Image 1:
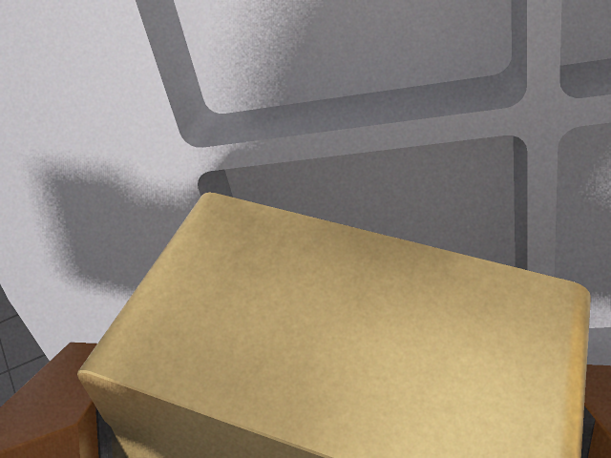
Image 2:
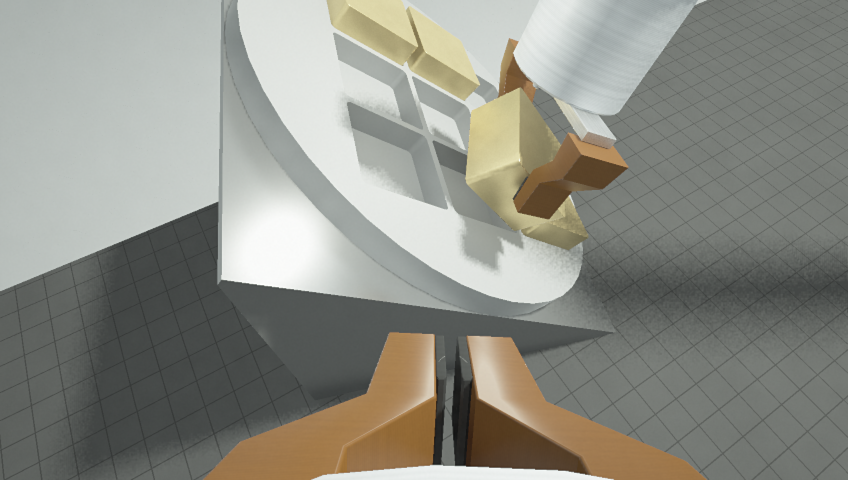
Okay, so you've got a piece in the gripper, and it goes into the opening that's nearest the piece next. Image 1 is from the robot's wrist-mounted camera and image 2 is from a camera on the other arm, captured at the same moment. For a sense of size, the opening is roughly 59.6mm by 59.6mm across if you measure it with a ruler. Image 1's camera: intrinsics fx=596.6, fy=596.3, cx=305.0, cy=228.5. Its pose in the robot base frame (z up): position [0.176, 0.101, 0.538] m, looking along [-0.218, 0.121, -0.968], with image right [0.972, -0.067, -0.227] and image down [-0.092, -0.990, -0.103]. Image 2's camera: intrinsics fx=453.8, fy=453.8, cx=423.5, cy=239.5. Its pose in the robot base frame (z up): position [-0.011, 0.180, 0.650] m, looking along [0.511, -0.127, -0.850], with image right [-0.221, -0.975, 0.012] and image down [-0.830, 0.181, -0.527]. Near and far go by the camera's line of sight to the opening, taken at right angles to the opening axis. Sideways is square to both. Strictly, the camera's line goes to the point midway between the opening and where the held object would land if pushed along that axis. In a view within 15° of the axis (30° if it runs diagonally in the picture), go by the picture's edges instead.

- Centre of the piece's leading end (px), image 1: (369, 343)
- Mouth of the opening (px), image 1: (372, 285)
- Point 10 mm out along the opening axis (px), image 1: (370, 318)
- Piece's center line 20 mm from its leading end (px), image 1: (334, 446)
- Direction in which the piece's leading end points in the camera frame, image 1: [0.35, -0.69, 0.63]
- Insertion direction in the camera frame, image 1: [0.13, -0.55, 0.83]
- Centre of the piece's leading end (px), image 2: (493, 171)
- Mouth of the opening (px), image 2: (475, 187)
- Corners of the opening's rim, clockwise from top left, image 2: (431, 139), (491, 166), (518, 233), (455, 212)
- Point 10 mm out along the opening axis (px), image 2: (486, 177)
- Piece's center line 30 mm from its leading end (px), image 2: (537, 155)
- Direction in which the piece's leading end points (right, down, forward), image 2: [-0.79, 0.24, 0.57]
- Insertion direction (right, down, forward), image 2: [-0.63, 0.52, 0.58]
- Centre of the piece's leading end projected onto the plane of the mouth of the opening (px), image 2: (475, 186)
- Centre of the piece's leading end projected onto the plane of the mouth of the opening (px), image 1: (373, 285)
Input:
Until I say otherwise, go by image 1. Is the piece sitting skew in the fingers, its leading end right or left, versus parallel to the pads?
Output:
Right
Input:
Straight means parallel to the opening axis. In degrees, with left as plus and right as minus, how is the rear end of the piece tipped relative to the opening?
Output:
+13.3°
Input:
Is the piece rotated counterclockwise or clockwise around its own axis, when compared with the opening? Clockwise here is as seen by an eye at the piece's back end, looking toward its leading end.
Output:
Clockwise
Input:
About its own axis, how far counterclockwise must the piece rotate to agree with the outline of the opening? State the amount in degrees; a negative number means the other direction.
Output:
+13.1
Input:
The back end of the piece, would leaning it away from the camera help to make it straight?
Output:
No
